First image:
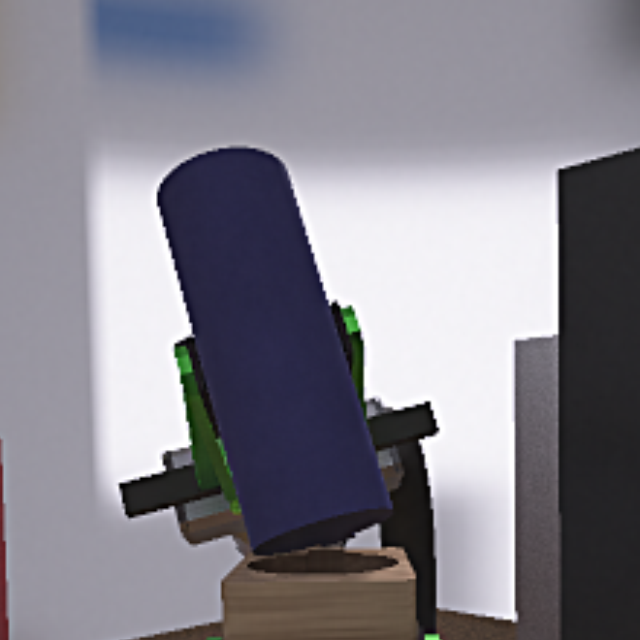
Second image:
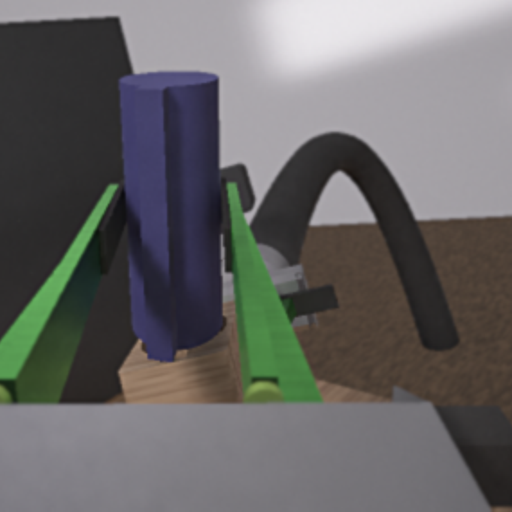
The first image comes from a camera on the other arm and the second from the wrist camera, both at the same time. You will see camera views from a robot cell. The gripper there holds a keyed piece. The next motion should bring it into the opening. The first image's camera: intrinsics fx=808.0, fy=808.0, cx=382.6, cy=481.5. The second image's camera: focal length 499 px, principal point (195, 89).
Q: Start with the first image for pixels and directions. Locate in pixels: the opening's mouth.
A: (323, 562)

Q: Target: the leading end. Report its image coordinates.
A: (323, 532)

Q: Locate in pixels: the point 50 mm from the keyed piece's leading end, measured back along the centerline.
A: (256, 302)

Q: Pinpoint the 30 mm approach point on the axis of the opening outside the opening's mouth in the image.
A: (320, 404)

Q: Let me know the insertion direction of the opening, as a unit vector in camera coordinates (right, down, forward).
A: [0.01, 1.00, 0.05]

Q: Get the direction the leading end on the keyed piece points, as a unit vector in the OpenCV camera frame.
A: [0.29, 0.94, -0.20]

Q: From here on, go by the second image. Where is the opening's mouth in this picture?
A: (184, 332)

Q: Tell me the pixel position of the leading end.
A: (177, 319)

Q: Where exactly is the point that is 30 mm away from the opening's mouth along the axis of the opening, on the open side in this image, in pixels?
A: (160, 238)

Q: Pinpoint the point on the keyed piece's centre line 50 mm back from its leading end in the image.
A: (172, 166)

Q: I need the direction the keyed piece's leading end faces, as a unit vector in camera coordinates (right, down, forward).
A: [0.03, 0.98, 0.18]

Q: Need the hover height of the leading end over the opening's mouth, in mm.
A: 5 mm

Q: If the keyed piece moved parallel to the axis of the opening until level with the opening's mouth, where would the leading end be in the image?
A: (182, 336)

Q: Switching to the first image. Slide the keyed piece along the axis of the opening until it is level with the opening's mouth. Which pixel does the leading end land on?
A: (324, 560)

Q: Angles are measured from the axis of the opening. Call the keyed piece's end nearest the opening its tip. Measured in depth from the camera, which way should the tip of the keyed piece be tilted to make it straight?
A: Away from the camera

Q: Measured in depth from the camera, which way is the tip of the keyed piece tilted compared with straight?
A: Toward the camera

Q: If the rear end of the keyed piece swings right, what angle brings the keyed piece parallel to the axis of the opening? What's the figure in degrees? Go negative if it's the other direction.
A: +15

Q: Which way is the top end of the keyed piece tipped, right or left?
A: It's tipped left.

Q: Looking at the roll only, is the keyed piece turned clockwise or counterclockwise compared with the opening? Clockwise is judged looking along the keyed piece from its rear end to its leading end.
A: clockwise
